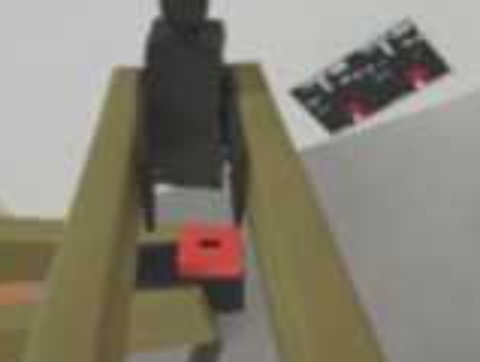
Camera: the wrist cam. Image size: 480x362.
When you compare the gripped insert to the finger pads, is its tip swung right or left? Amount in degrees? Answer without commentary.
0°
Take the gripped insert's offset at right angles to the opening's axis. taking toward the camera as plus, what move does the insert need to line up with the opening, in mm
-5.0 mm
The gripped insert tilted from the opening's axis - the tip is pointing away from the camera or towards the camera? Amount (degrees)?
0°
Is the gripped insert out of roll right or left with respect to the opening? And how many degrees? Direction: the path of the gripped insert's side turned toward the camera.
Can't tell exactly from this view: somewhere between 17° left and 25° right. A closer look or another angle would help.
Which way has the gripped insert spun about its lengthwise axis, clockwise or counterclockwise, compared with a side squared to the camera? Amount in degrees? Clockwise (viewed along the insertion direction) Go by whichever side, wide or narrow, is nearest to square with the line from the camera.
Unclear from this view: somewhere between 47° clockwise and 4° clockwise. A closer look or another angle would help.
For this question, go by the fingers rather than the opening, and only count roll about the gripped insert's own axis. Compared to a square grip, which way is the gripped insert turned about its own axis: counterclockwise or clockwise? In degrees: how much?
Hard to tell from this view: somewhere between 37° clockwise and 6° counterclockwise. I'd look again from closer, or from another side.
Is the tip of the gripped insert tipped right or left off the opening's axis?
Left
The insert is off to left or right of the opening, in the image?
Left
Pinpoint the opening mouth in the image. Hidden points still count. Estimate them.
(210, 243)
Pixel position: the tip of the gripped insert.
(192, 186)
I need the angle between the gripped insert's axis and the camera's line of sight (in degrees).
44
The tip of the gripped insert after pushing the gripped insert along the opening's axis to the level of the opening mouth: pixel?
(201, 259)
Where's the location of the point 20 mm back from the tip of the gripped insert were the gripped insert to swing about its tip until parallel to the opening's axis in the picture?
(184, 119)
